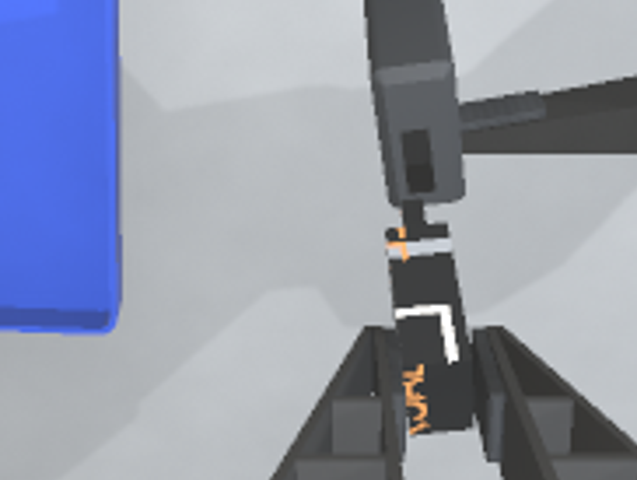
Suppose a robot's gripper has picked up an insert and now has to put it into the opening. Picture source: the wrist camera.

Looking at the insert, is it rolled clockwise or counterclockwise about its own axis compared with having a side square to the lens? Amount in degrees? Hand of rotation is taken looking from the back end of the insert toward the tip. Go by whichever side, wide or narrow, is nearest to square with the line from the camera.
3° clockwise
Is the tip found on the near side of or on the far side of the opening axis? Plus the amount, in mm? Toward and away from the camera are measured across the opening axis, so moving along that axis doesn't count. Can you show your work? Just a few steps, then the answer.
Tip at [413, 226], opening at [418, 162]
Gap along the axis ≈ 18.9 mm
Pushed straight in, it lands at [405, 153]
Its miss has a component of 9.9 px to the near side
Scale that way ≈ 4.21 px/mm
Offset = 9.9 / 4.21 = 2.4 mm
=> 2.4 mm to the near side
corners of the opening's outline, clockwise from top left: [399, 132], [428, 128], [435, 191], [408, 194]
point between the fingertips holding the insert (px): [432, 356]
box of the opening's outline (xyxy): [399, 128, 435, 194]
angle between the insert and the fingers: 26°
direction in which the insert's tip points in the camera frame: [-0.06, -0.70, 0.71]
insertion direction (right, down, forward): [-0.03, -0.69, 0.72]
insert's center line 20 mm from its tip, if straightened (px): [423, 316]
